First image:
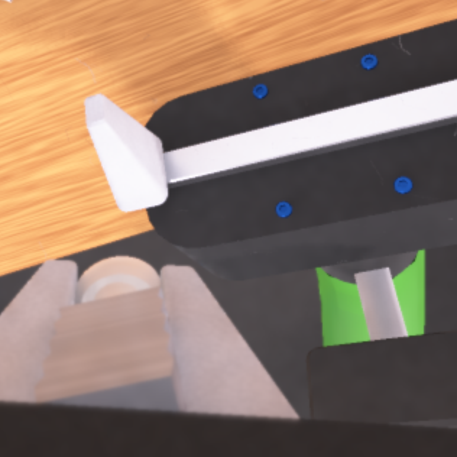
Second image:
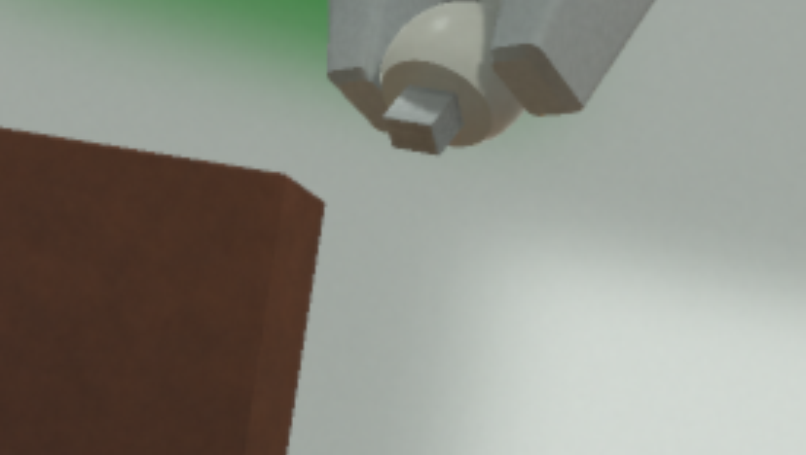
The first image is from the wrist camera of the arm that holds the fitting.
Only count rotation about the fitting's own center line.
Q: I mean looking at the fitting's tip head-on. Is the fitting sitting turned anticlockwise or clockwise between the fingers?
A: Clockwise
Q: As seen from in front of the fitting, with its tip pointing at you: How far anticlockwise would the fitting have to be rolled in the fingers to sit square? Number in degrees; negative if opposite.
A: 16
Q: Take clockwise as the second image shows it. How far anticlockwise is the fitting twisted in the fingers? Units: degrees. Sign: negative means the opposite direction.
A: -16
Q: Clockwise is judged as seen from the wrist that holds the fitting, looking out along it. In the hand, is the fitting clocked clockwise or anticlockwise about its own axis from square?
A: Anticlockwise
